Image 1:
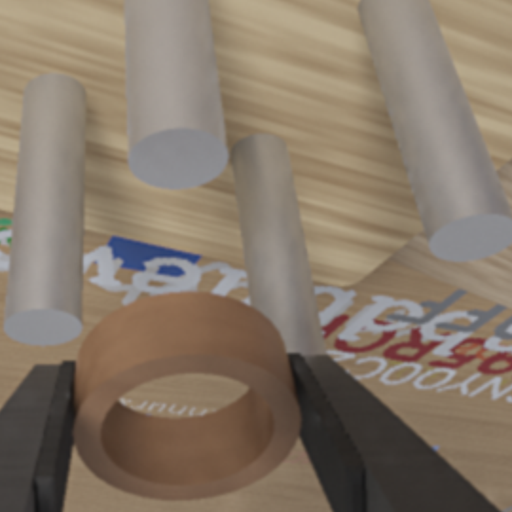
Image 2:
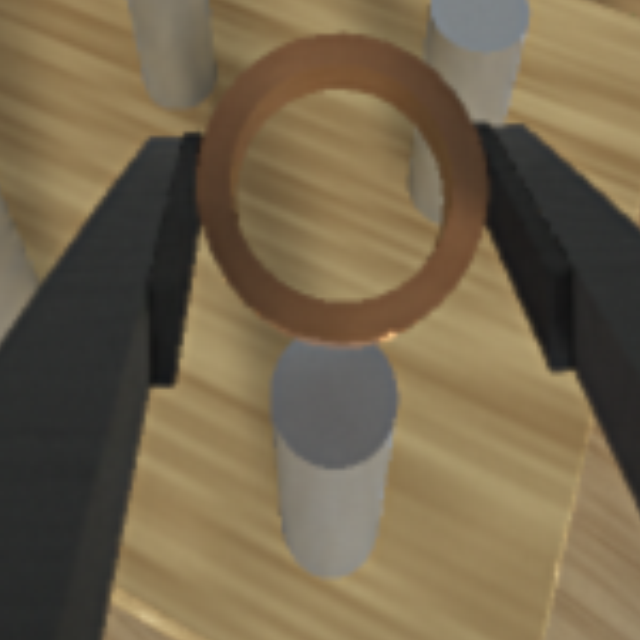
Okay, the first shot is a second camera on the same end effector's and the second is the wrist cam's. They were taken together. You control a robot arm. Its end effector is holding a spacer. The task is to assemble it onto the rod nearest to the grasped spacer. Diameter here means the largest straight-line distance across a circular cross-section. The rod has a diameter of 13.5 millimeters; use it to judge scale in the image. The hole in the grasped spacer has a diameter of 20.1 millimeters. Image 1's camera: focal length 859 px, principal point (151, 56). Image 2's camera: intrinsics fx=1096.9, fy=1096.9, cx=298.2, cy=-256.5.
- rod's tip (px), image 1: (178, 160)
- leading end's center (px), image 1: (181, 365)
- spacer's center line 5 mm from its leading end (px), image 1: (184, 399)
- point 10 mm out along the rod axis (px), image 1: (183, 223)
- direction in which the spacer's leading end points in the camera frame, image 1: [-0.05, -0.51, 0.86]
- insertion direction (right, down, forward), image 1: [-0.04, -0.72, 0.70]
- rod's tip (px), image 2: (334, 394)
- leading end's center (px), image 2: (339, 194)
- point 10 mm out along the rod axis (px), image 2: (335, 362)
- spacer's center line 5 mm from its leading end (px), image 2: (340, 185)
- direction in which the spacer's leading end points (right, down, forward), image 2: [0.01, 0.52, 0.85]
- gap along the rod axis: 23.8 mm
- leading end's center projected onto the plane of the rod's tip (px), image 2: (336, 289)
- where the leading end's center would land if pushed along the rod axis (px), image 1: (170, 205)

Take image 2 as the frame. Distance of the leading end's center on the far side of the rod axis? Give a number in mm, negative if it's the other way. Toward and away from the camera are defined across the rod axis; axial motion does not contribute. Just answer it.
+10.6

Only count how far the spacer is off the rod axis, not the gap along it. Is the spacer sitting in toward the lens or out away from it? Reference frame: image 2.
out

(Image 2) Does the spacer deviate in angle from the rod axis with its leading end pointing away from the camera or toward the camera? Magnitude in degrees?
away, 15°
